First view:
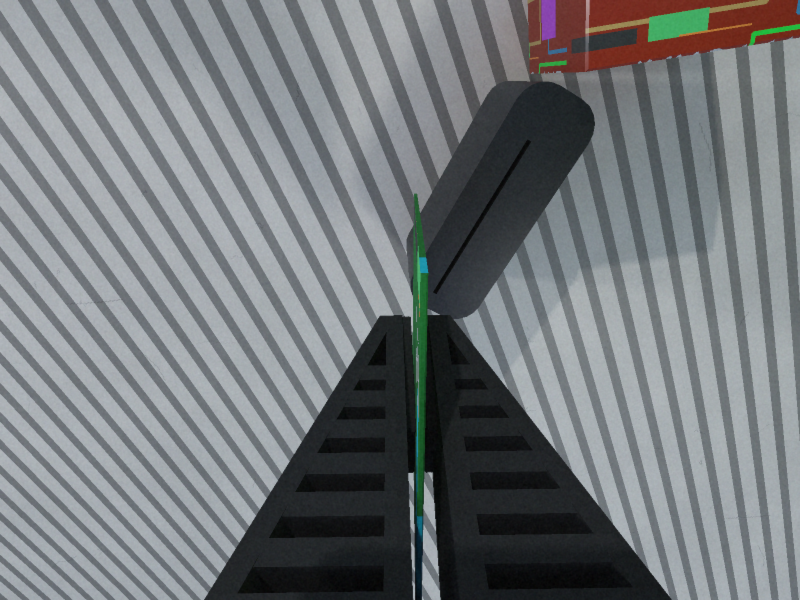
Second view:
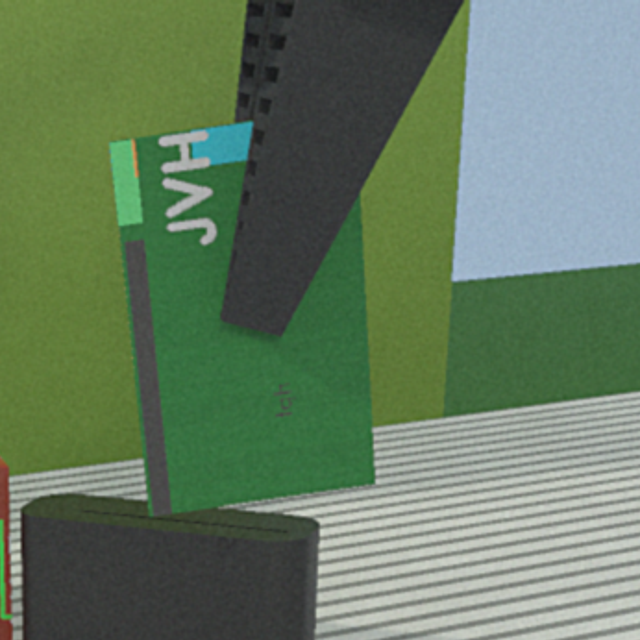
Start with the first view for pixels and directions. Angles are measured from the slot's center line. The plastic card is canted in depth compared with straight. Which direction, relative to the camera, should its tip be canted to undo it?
Toward the camera

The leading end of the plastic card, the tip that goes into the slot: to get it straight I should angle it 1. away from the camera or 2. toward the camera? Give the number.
2

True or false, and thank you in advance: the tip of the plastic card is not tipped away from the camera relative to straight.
False

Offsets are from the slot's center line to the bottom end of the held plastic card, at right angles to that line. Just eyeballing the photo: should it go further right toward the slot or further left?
It should go further right.

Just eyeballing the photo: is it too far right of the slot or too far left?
It's too far left.

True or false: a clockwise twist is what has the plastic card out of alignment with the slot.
False

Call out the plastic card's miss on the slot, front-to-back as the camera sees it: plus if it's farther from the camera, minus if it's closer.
+9.0 mm

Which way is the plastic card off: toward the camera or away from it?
Away from the camera, 9.0 mm.

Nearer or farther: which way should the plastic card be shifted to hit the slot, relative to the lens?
Nearer
